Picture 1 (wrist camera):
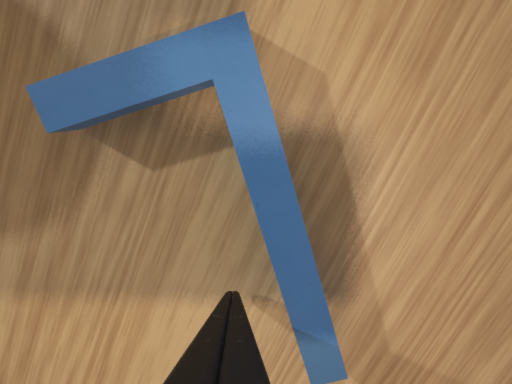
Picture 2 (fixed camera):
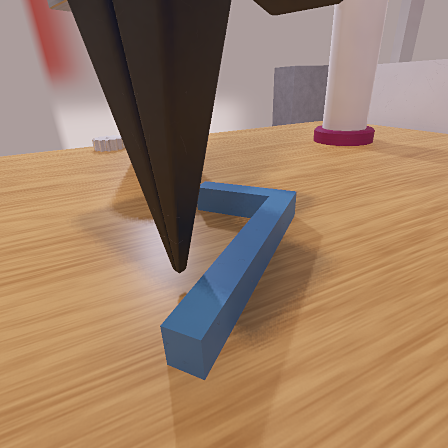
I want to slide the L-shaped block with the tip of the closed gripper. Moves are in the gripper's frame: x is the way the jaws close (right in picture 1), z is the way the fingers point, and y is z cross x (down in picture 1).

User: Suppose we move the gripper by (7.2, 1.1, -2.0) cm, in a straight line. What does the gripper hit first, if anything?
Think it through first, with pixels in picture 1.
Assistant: Path of the gripper's tip: (232, 294) to (420, 354)
Height above the table: 0.7 cm to 2.7 cm
After 2.1 cm, a finger hits the L-shaped block at (289, 315).
Answer: The L-shaped block
